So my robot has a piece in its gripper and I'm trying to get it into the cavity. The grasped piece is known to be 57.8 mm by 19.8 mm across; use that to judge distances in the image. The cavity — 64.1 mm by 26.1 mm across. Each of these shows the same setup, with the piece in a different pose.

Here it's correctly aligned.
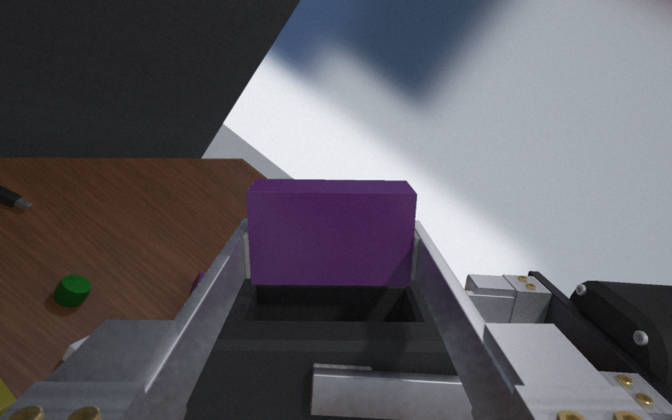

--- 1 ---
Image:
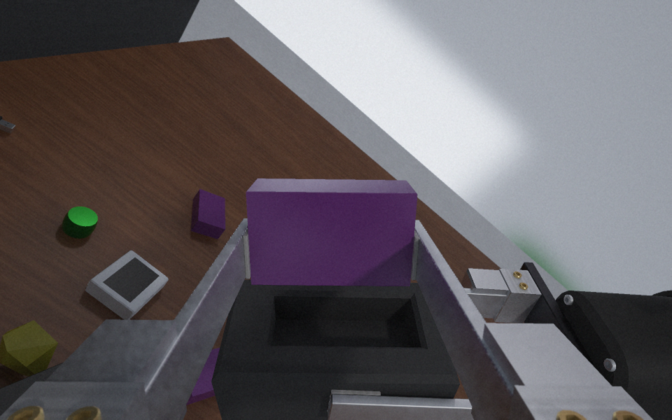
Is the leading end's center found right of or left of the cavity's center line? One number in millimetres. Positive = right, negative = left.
-7

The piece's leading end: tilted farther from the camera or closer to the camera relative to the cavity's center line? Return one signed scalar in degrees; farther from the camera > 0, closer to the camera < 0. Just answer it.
-19

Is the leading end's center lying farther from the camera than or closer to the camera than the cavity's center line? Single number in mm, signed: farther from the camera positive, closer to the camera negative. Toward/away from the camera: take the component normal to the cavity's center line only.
-2
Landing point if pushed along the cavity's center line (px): (328,320)

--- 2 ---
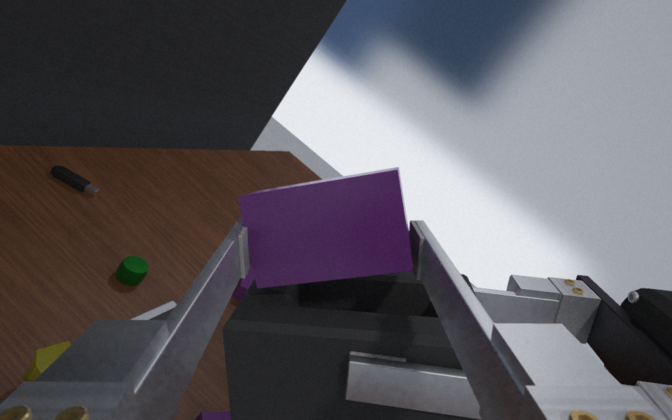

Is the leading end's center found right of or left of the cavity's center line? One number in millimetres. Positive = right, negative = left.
-13

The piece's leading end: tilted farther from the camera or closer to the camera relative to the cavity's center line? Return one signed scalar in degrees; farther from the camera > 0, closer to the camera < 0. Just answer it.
-11

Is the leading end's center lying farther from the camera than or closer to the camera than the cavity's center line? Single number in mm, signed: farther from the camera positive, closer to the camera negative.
-7
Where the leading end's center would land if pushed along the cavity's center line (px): (336,299)

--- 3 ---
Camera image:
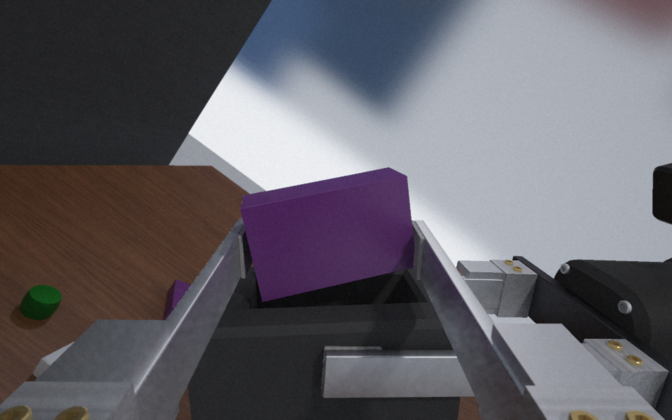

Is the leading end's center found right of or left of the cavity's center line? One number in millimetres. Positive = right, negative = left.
1

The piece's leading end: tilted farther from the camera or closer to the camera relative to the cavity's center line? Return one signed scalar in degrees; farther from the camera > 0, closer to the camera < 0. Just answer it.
1

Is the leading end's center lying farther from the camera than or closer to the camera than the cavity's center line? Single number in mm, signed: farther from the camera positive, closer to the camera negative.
-3
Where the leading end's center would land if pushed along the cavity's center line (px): (336,290)

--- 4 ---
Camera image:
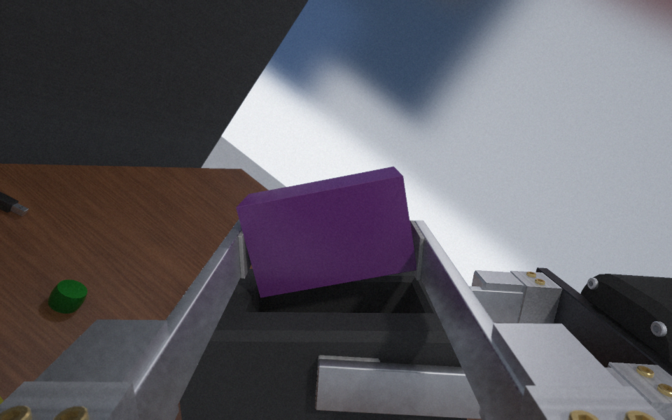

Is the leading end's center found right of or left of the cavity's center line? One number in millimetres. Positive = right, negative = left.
1

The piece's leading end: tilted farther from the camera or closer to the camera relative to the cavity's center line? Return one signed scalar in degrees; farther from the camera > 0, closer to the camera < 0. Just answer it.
0

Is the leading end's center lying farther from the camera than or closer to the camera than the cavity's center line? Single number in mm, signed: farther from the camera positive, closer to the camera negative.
3
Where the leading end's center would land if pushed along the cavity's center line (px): (337,288)
